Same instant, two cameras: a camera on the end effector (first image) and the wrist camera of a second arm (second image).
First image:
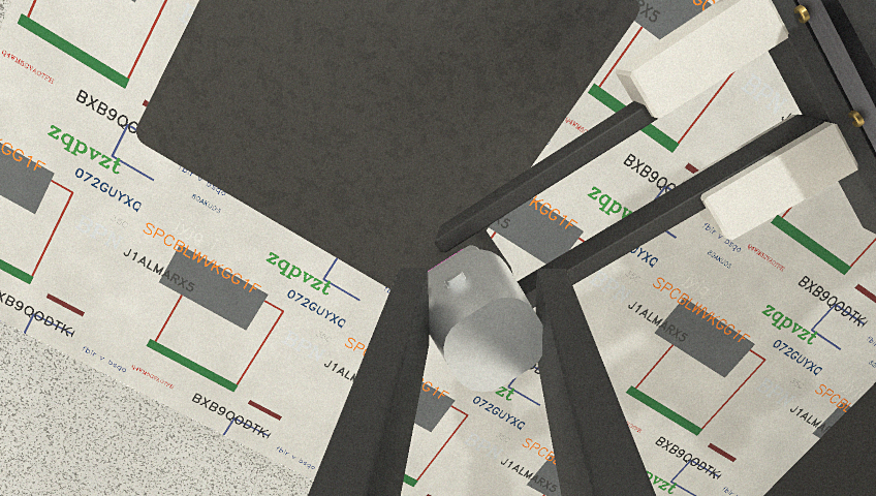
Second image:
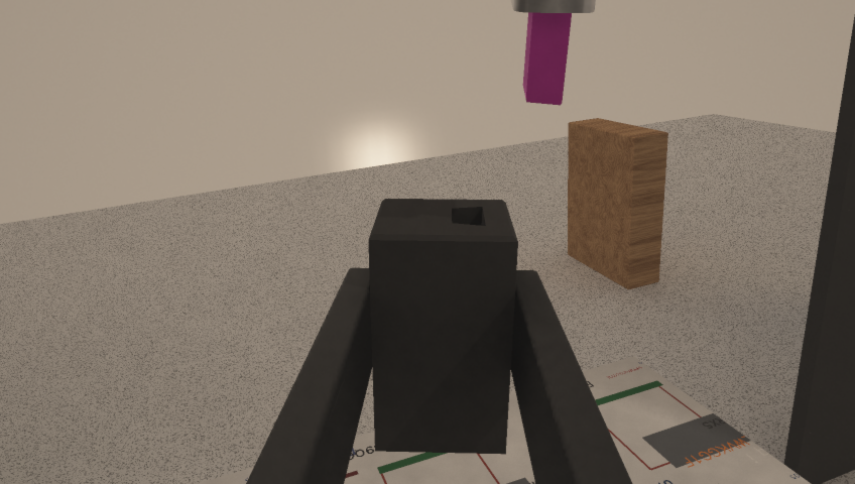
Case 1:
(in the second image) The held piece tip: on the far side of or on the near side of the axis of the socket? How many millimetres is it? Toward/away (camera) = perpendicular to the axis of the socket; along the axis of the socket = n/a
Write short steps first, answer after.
The second image: leading end at [541, 95], socket at [467, 215]
The first image: leading end at [449, 268], socket at [459, 284]
Let g be the gap along the axis, d the offset away from the second image's camera, and s the offset to the right in the second image
s ≈ 12.0 mm
In the second image it looks 20.7 mm out along the axis: 0.95 g + 0.31 d - 0.02 s = 20.7
In the first image it looks -2.6 mm across the axis (right is positive): -0.88 d - 0.48 s = -2.6
Solving: g = 23.2 mm, d = -3.6 mm
Answer: 3.6 mm to the near side
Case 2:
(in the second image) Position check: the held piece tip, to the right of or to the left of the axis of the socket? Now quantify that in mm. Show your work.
Leading end at [541, 95], socket at [467, 215]
Gap along the axis ≈ 23.1 mm
Pushed straight in, it lands at [532, 224]
Its miss has a component of 64.8 px right
Scale that way ≈ 5.39 px/mm
Offset = 64.8 / 5.39 = 12.0 mm
Answer: 12.0 mm right
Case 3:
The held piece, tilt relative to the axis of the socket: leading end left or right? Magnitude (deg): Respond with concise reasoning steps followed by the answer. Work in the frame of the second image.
Leading end at [541, 95]
10 mm back along its center line: [546, 34]
If it were straight, that would be at [545, 33]
The difference has a component of 1.0 px right
At about 6.23 px/mm, that's 1.0 / 6.23 = 0.2 mm
Its tail end leans asin(0.2 / 10) = 1° that way, so its leading end points left
Answer: 1° left
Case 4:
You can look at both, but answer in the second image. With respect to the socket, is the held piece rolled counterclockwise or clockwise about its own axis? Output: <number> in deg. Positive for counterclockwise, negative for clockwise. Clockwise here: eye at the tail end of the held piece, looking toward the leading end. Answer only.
-3
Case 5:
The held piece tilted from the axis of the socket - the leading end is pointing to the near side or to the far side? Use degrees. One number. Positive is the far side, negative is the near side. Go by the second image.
9
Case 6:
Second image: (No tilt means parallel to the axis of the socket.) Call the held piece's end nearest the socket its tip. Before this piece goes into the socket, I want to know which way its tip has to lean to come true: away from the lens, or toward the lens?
Toward the lens
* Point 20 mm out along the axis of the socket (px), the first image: [459, 307]
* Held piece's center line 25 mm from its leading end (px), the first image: [462, 290]
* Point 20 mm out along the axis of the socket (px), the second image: [470, 109]
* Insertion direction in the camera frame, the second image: [0.00, 0.94, 0.35]
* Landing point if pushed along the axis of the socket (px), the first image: [450, 246]
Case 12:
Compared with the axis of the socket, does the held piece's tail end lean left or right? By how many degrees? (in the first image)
8° right
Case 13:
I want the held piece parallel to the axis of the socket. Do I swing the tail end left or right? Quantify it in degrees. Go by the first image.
8° left
